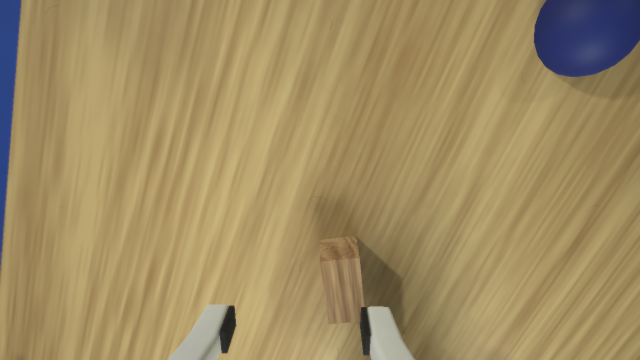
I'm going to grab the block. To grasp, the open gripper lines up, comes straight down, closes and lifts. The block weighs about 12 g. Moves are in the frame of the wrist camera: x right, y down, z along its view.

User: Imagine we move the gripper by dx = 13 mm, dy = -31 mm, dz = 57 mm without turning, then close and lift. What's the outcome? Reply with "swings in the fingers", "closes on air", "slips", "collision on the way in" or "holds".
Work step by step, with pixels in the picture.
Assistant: Open fingertips: [281, 223] and [372, 224]
Their height above the table: 3 mm
Way in: clear.
Between the pads: nothing. They close 4 mm to the side of it.
Answer: closes on air

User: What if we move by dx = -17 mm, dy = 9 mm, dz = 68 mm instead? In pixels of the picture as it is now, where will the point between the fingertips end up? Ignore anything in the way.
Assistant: [275, 289]

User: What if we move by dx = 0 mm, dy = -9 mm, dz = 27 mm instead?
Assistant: [301, 276]
